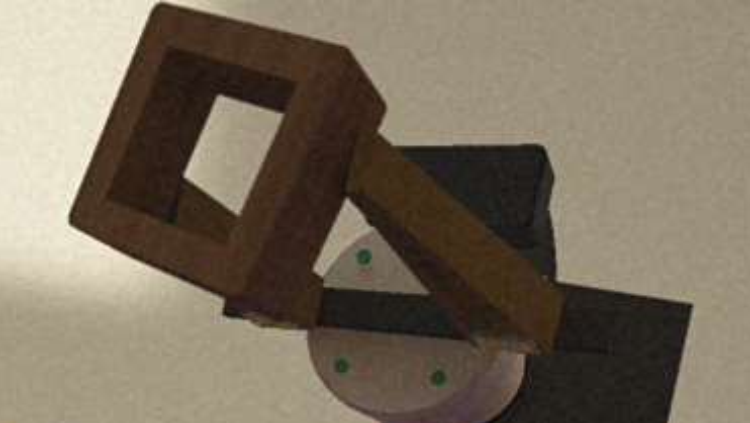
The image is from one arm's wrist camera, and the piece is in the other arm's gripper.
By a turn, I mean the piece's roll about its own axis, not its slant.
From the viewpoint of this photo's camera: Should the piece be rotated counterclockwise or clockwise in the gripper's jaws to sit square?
Counterclockwise
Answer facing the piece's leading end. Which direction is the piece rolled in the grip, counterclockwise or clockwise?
Clockwise
